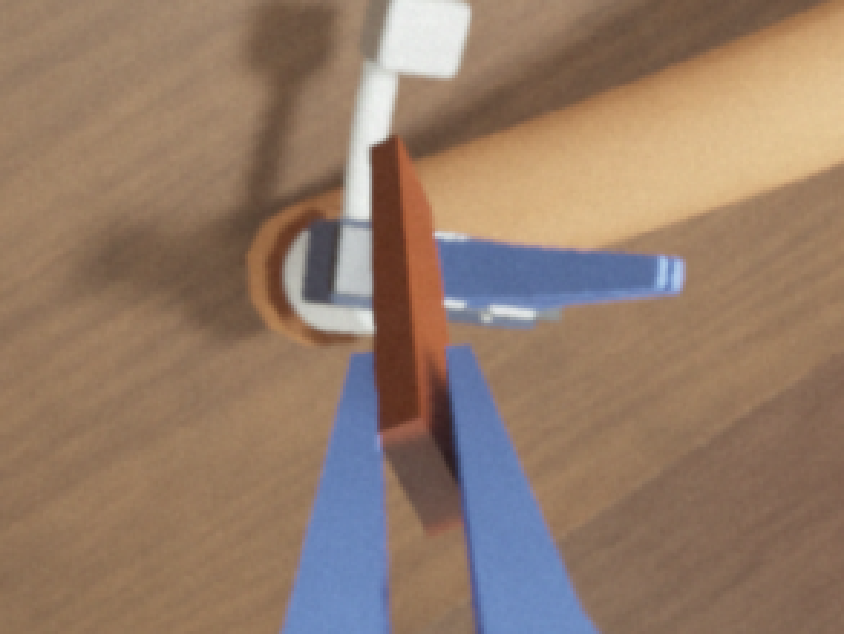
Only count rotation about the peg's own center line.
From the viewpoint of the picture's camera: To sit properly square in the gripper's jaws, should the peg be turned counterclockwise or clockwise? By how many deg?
clockwise, 19°
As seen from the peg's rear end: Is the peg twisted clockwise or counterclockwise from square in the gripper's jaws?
counterclockwise
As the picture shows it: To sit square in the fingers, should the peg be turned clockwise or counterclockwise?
clockwise
